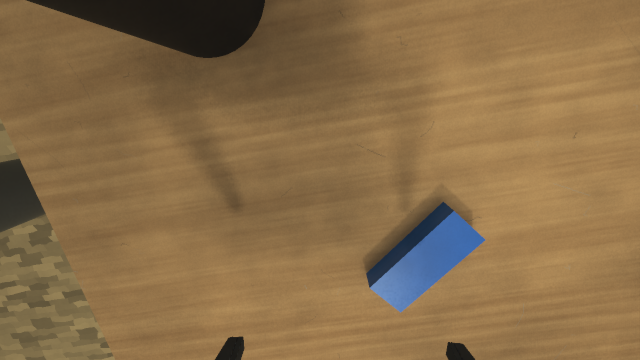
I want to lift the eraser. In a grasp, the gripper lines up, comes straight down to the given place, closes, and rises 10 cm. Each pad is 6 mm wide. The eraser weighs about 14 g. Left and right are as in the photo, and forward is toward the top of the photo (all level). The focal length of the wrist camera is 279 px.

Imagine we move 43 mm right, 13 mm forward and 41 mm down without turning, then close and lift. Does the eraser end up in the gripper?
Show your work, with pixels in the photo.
Open fingertips: [344, 258] and [499, 262]
Their height above the table: 9 mm
Way in: clear.
The fingers overlap it by 4 mm from their tips.
Width at the pads: 34 mm
Once gripped, the pads press on it about 20° from head-on.
Weight: about 14 g
Center of mass: [421, 257], 0 mm horizontally from the middle of where it's gripped
The pads can hold that.
Answer: Yes

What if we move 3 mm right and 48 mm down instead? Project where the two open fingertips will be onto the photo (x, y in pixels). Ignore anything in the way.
[272, 271] and [415, 274]

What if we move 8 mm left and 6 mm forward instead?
[222, 330] and [427, 335]

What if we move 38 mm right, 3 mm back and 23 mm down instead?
[336, 308] and [505, 312]

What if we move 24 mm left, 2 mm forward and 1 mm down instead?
[186, 334] and [386, 340]

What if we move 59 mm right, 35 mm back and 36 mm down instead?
[372, 340] and [518, 344]
